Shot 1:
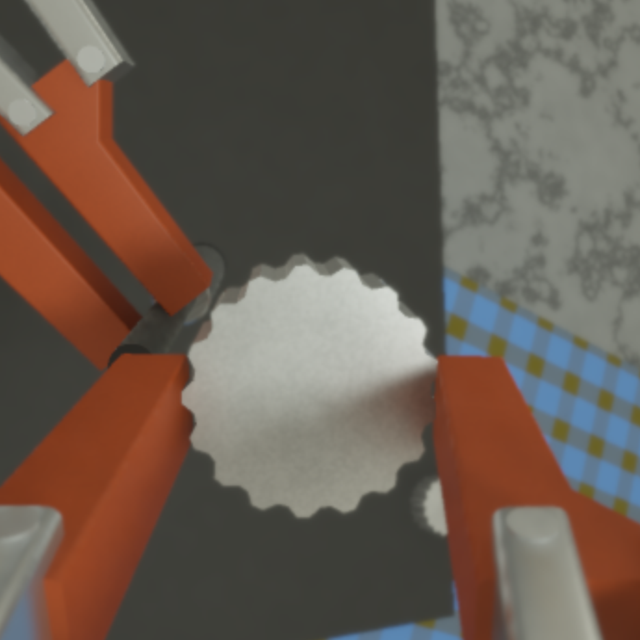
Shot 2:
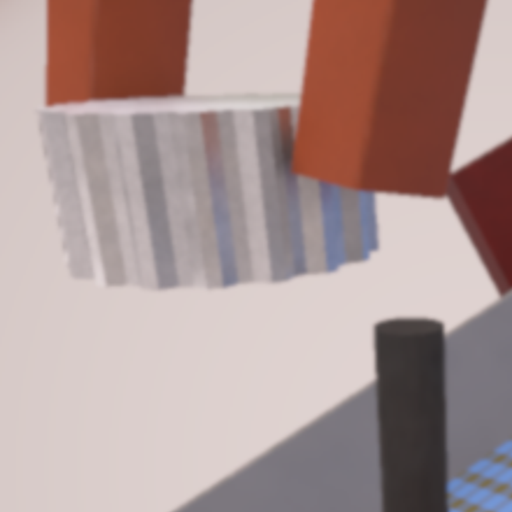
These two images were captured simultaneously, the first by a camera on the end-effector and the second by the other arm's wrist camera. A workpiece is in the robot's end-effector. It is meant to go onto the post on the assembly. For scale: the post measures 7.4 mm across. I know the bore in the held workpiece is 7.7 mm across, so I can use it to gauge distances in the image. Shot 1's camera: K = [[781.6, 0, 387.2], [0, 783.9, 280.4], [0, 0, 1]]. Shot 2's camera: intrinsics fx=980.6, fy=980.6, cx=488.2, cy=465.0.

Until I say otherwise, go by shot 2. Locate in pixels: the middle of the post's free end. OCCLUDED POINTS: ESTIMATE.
(408, 325)

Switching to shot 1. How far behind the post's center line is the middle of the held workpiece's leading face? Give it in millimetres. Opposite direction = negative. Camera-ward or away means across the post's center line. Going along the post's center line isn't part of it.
-8

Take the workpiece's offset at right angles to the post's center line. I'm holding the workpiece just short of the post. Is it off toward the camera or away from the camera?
It's off toward the camera.

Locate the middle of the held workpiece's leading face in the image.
(309, 365)

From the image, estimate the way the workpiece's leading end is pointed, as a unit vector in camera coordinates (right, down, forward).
[-0.14, -0.12, 0.98]

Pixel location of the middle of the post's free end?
(131, 366)

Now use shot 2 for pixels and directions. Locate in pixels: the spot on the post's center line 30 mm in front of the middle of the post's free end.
(397, 5)

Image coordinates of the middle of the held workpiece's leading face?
(228, 254)

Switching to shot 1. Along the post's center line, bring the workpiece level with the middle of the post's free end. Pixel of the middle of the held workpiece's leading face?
(308, 358)

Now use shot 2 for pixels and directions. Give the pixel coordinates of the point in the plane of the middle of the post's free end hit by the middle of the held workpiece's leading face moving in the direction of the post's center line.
(231, 291)

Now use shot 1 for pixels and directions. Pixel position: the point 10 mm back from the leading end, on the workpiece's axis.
(312, 381)

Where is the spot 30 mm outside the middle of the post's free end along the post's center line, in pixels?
(86, 430)

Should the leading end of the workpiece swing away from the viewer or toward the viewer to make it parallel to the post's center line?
Toward

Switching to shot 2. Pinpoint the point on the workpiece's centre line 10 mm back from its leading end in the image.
(216, 166)
